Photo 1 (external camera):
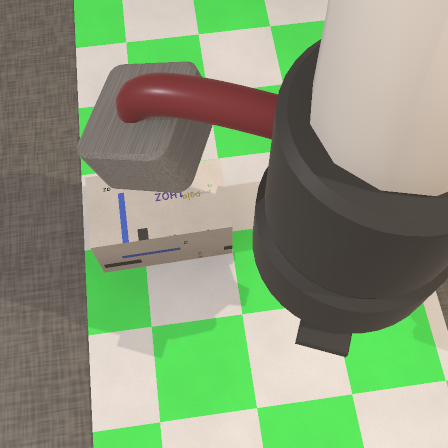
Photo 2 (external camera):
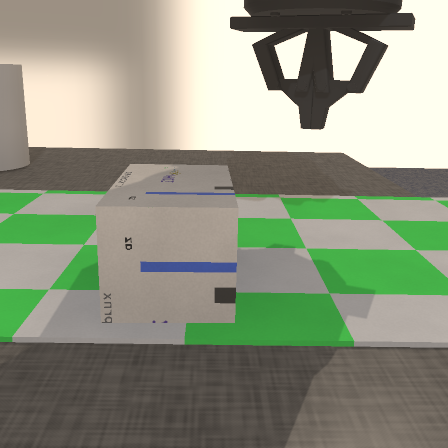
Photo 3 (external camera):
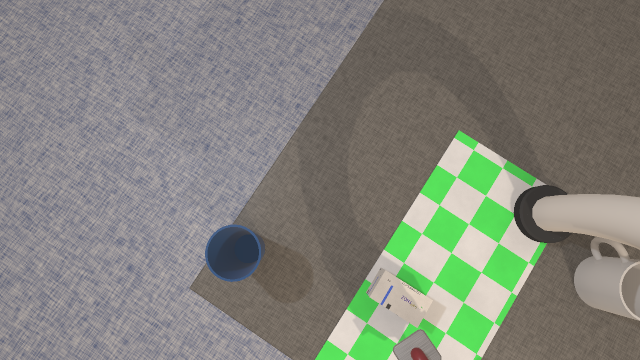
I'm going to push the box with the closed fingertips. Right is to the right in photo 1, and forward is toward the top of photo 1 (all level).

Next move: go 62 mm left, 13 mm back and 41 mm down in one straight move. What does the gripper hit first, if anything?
Nothing
